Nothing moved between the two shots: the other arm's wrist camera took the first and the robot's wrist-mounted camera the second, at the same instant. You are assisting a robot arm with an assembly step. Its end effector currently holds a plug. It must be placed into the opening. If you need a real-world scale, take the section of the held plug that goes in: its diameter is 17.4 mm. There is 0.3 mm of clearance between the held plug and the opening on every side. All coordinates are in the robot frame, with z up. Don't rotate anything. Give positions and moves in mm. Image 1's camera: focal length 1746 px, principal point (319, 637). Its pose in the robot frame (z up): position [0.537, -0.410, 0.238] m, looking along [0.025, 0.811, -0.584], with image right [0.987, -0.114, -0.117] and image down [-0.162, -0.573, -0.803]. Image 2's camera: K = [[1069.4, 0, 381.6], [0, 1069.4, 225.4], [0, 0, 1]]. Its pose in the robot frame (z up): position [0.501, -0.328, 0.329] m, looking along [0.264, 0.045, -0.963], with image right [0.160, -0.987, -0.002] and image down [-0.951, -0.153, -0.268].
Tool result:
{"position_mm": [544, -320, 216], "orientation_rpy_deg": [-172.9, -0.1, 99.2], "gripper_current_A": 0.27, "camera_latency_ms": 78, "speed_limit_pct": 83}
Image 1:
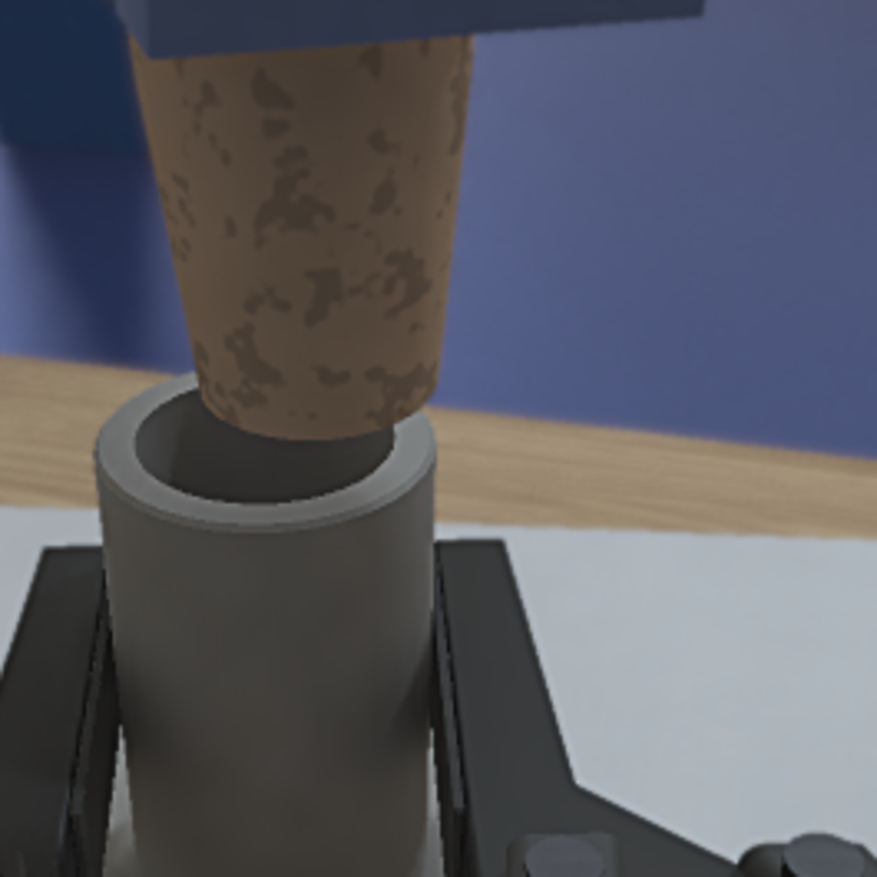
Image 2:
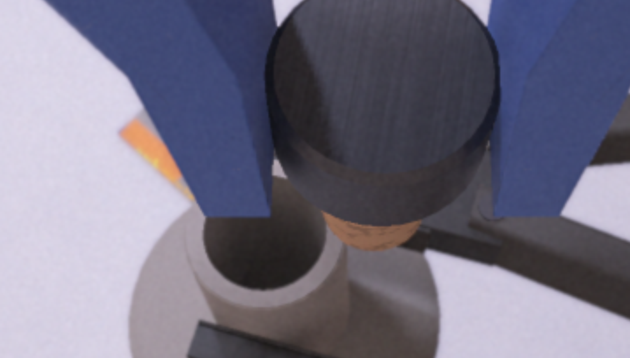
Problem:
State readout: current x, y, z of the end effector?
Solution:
[544, -320, 216]
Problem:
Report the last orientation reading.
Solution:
[-172.9, -0.1, 99.2]
